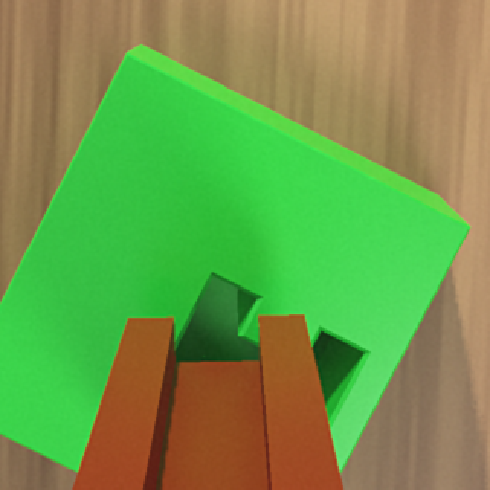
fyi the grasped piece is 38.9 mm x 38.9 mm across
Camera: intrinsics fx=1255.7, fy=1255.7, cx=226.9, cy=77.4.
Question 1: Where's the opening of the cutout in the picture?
[250, 390]

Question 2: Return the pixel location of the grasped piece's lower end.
[218, 402]

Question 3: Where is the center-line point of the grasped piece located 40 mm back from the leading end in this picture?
[215, 471]

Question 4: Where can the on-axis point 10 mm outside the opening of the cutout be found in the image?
[251, 403]

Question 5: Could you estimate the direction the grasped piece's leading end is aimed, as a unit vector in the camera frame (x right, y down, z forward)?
[0.00, -0.07, 1.00]

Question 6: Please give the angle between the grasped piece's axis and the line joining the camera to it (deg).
18°

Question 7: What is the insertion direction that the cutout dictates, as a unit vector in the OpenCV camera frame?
[0.00, -0.07, 1.00]

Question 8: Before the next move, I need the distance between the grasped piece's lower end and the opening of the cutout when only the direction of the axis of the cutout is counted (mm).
20.6 mm

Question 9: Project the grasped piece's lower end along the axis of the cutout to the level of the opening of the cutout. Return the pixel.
[219, 374]

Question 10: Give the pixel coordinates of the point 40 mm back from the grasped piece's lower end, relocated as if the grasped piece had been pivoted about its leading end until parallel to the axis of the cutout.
[215, 471]

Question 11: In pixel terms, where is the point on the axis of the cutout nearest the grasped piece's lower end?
[252, 419]

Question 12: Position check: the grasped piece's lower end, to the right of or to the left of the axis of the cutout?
left

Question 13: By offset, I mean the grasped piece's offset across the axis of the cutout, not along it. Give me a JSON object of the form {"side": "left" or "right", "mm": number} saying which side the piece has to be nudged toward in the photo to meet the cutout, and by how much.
{"side": "right", "mm": 7.5}

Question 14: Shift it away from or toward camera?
Away

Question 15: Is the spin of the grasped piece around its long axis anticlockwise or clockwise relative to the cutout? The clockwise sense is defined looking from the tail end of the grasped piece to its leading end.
anticlockwise

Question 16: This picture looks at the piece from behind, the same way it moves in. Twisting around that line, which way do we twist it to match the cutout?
Clockwise.
